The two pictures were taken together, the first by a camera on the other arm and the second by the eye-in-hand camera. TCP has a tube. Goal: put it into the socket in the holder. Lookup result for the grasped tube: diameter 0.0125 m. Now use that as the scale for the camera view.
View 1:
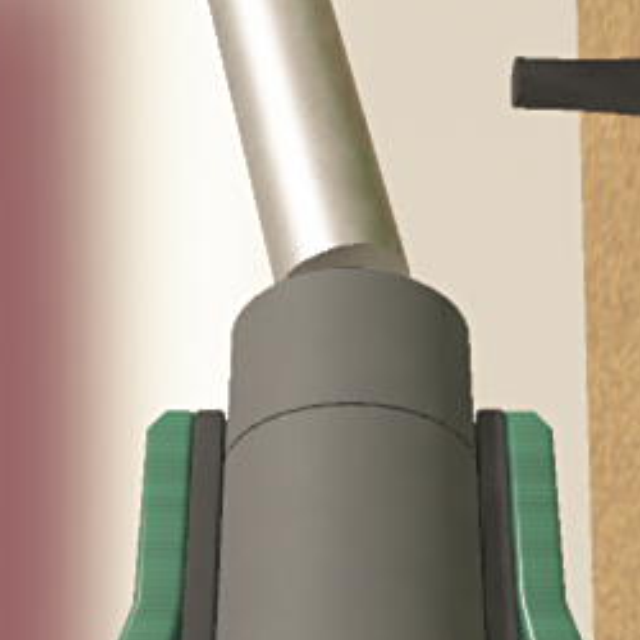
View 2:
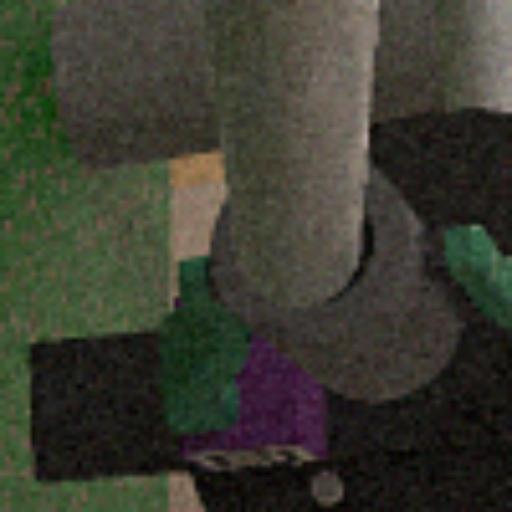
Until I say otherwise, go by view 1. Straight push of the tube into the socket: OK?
No. Tilt the tube's tail end 12° right, pivoting on its tip. Move the tube 0.6 mm right and 1.9 mm closer to the camera. Then slide it straight in.
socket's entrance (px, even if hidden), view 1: [350, 343]
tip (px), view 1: [344, 287]
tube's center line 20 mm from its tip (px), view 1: [302, 126]
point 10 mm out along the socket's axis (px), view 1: [350, 253]
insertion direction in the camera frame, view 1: [0.02, 0.87, -0.48]
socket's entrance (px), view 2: [308, 245]
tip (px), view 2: [298, 247]
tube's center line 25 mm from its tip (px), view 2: [295, 181]
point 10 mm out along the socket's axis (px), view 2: [286, 223]
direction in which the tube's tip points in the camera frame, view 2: [0.11, 0.06, 0.99]
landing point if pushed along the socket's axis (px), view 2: [314, 262]
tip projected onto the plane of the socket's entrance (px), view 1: [344, 355]
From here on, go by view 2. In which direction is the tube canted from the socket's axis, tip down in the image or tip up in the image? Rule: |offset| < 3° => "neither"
neither
